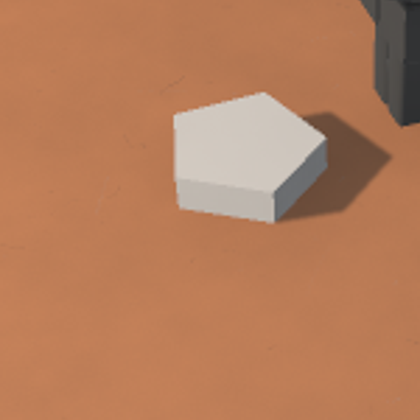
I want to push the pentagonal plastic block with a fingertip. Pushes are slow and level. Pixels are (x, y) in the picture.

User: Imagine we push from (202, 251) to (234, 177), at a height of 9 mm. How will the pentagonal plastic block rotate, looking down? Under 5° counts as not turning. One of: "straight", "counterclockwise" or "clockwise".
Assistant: straight

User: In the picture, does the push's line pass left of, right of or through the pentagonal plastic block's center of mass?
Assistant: Through it

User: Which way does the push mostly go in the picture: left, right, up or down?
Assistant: up
